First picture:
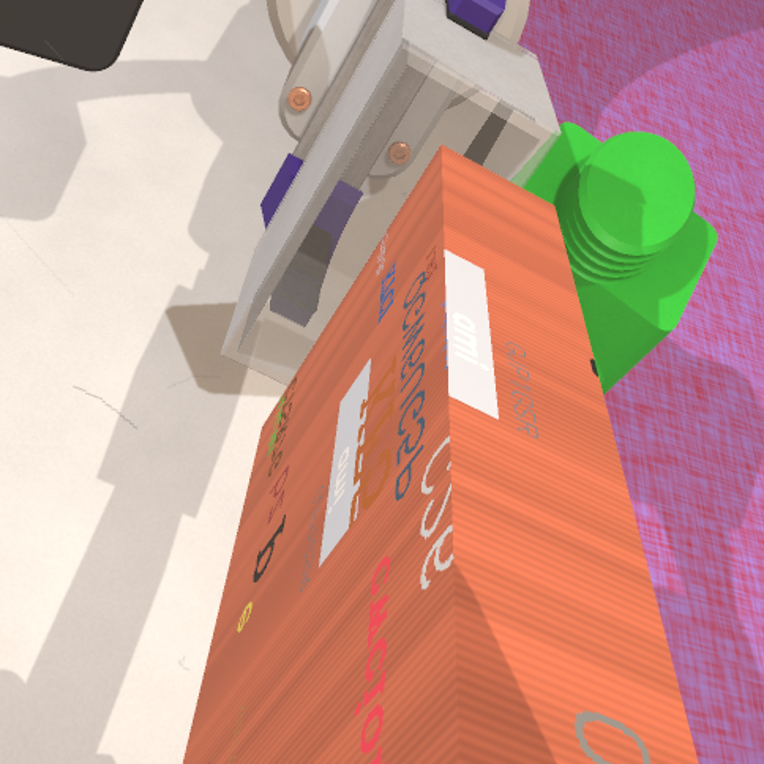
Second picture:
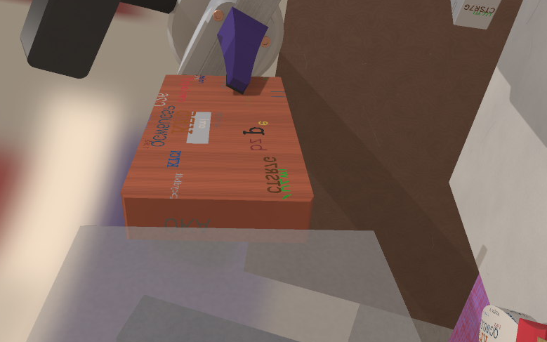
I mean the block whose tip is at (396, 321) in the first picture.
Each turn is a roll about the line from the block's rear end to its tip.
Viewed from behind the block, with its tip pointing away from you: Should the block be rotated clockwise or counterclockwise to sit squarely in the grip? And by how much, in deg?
28° counterclockwise
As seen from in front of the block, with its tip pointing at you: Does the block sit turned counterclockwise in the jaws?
yes
